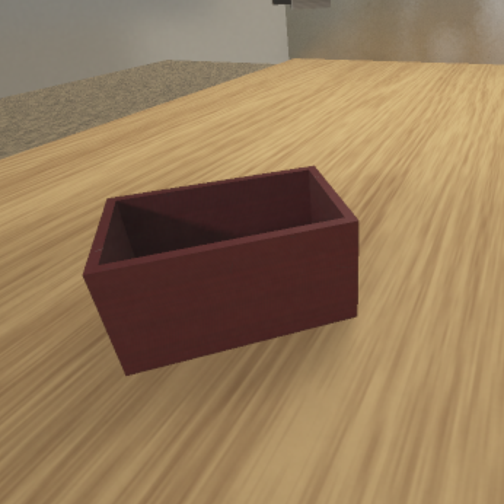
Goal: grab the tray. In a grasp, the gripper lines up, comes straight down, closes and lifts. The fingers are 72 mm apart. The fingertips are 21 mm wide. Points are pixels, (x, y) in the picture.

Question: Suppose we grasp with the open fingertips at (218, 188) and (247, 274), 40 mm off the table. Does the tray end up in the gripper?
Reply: Yes
